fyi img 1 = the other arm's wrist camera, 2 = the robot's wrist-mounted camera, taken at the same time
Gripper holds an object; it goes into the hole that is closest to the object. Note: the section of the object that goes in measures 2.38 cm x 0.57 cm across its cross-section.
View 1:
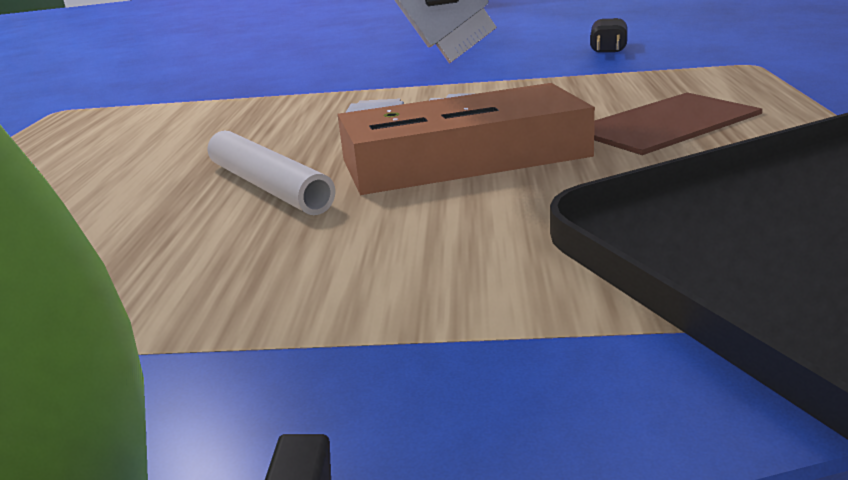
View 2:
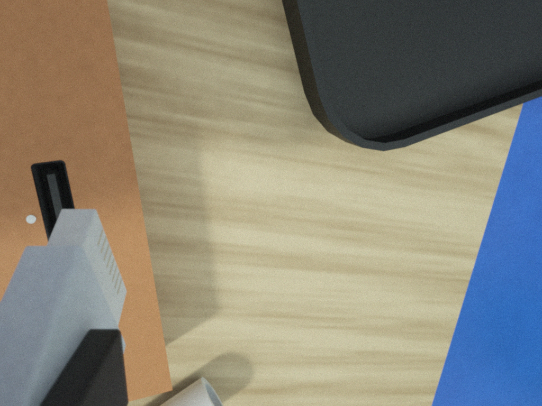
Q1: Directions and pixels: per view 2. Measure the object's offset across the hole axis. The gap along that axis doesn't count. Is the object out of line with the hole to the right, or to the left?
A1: right

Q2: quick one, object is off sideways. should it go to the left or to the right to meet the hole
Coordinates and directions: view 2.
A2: to the left

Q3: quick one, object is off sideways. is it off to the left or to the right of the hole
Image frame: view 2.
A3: to the right

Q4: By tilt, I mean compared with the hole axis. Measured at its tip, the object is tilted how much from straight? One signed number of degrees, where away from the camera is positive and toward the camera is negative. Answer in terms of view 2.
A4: -34°

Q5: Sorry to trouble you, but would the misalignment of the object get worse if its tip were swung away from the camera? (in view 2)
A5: No

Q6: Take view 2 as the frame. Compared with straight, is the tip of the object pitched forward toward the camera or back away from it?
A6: The tip is pitched forward toward the camera.

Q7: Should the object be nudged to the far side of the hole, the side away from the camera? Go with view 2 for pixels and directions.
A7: Yes

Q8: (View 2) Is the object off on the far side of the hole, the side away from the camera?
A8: No

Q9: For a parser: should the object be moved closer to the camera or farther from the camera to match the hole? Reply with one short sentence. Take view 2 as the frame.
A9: It should be moved farther from the camera.

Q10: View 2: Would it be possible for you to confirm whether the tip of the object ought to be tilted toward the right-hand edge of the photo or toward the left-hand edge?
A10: It ought to be tilted toward the left-hand edge.

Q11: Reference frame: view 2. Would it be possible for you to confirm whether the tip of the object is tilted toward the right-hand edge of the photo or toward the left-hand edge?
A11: It is tilted toward the right-hand edge.
